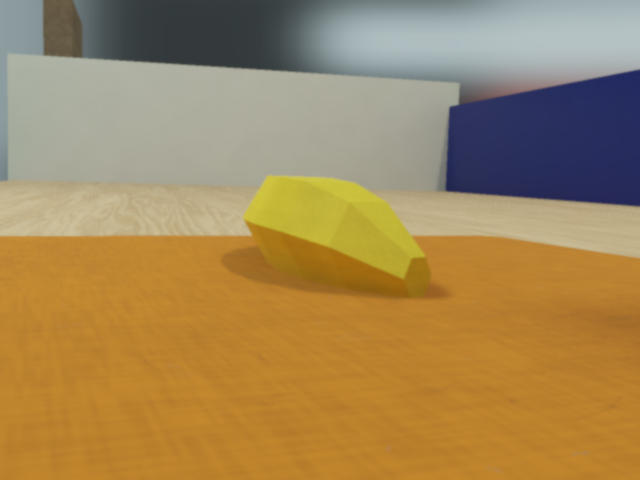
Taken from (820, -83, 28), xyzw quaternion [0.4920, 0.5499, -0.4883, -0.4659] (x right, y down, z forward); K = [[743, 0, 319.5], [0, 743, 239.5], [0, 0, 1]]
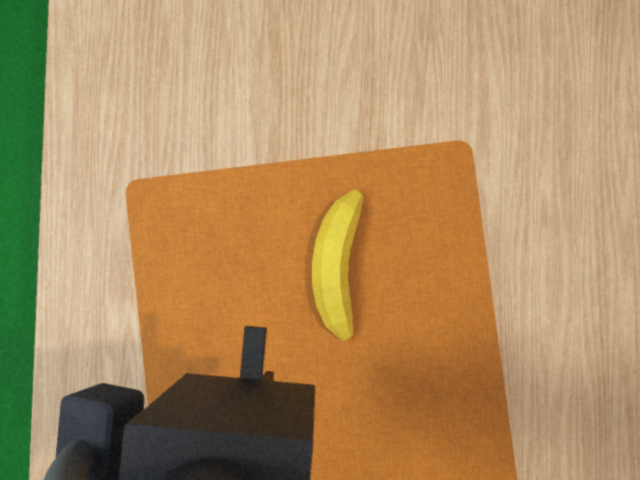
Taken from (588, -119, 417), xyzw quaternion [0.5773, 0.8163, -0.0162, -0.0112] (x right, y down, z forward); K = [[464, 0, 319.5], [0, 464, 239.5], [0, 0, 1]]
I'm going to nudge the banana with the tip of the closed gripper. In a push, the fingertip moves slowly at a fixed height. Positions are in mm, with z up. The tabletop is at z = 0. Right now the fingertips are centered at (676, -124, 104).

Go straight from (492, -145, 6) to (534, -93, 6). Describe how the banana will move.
It slides, and turns clockwise by about 15° (seen from above).
